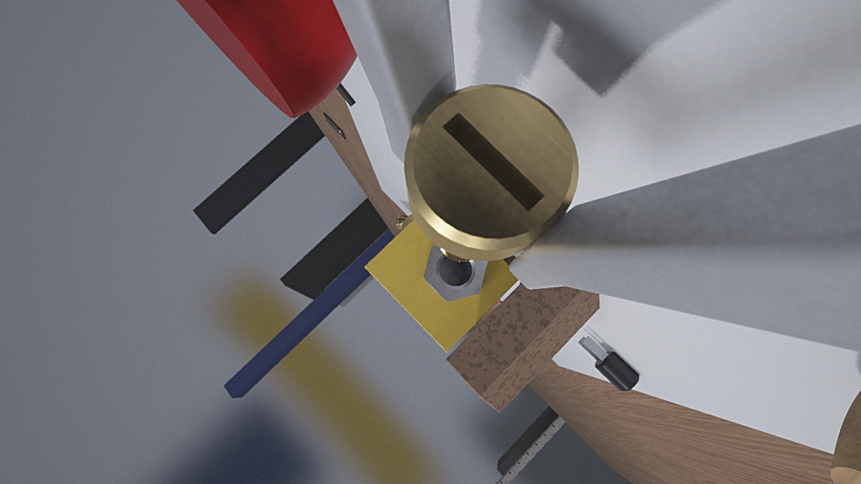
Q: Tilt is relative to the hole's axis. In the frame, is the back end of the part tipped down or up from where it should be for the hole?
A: up
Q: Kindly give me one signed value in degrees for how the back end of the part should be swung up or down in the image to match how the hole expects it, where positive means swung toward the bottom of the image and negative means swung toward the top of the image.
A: +4°
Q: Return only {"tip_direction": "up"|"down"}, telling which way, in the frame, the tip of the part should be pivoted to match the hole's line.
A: {"tip_direction": "up"}
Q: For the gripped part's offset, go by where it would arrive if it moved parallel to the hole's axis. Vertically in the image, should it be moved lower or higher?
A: Lower
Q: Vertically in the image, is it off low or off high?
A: High
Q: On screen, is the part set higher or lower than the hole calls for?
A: higher
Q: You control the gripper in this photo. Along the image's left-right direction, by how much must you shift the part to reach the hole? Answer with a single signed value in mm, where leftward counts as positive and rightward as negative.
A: -8.4 mm
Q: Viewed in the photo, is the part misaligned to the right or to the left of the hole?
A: Left
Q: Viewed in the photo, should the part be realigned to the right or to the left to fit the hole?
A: Right
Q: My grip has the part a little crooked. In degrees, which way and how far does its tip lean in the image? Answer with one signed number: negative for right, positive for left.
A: -3°
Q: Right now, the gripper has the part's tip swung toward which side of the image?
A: Right
